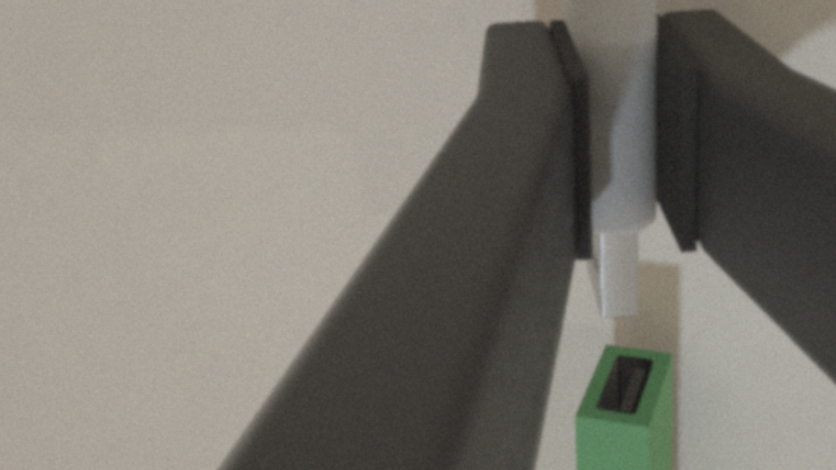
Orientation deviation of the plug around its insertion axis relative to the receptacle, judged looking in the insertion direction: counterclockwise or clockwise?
counterclockwise
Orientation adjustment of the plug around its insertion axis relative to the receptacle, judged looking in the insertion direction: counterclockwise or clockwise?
clockwise
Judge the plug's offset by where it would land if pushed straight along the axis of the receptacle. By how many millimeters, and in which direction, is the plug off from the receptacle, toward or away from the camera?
3 mm toward the camera
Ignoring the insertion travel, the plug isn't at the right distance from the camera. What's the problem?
It's too close to the camera.
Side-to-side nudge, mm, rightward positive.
2 mm
